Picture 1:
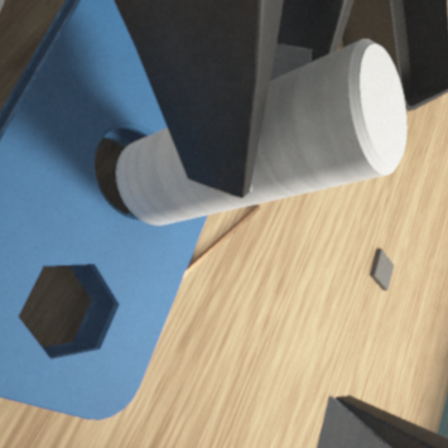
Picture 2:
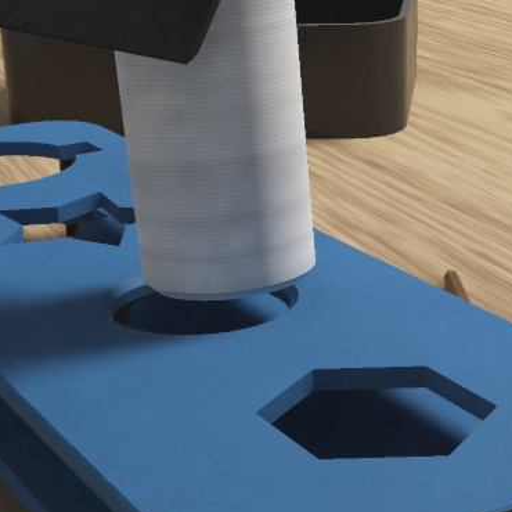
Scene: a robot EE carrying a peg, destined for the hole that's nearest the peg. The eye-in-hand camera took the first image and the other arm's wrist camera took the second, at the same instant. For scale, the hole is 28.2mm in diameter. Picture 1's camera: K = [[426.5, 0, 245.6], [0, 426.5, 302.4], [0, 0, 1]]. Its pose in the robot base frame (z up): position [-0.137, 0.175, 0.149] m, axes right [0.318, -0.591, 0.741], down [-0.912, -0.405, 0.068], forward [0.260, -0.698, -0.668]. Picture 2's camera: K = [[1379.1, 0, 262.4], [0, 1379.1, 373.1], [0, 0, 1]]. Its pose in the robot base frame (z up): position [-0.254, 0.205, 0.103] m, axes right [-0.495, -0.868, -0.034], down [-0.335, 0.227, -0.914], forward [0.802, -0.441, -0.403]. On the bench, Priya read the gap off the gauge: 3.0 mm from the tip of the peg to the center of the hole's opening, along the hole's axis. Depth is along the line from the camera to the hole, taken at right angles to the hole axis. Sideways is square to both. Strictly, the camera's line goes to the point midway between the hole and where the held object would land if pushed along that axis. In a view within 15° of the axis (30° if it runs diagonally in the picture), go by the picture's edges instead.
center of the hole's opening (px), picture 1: [137, 172]
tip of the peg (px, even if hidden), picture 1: [149, 184]
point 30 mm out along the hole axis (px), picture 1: [198, 157]
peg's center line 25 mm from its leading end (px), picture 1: [202, 167]
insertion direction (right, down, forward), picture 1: [-0.74, -0.07, 0.67]
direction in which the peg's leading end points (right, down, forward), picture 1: [-0.76, 0.02, 0.65]
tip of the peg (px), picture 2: [229, 278]
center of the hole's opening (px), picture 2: [199, 297]
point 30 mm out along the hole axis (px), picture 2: [189, 106]
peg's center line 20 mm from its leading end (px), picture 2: [216, 149]
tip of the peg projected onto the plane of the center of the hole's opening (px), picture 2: [230, 296]
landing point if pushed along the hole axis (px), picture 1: [144, 185]
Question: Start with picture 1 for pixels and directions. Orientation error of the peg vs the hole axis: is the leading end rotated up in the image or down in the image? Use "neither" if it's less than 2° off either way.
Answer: down
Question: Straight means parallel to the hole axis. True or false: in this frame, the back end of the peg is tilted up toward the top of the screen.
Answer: True
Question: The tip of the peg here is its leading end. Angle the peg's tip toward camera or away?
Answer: away
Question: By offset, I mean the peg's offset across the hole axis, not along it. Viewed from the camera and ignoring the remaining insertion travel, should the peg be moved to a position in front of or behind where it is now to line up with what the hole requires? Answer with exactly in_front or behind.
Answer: in_front
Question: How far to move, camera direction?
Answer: 1 mm toward the camera.
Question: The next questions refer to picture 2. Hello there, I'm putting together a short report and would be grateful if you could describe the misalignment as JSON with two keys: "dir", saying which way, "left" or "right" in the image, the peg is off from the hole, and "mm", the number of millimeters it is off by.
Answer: {"dir": "right", "mm": 5}
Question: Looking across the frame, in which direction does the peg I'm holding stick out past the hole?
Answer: To the right.
